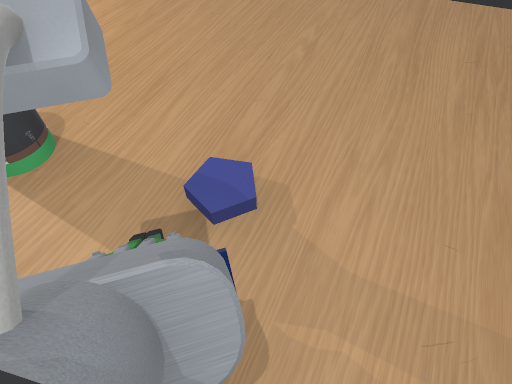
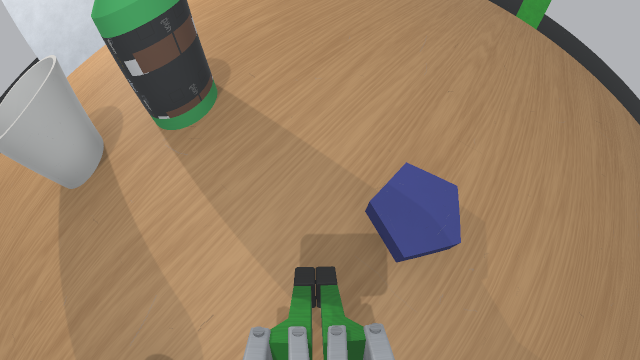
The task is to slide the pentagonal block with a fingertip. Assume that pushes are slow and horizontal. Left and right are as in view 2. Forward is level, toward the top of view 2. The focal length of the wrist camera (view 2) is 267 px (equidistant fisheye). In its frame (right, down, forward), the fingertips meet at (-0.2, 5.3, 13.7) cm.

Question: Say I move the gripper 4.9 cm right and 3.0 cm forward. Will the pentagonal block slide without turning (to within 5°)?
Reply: Yes

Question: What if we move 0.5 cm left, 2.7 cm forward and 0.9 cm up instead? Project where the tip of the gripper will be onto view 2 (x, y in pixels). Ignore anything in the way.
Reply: (306, 227)

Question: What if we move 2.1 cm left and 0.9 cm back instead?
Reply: (275, 294)
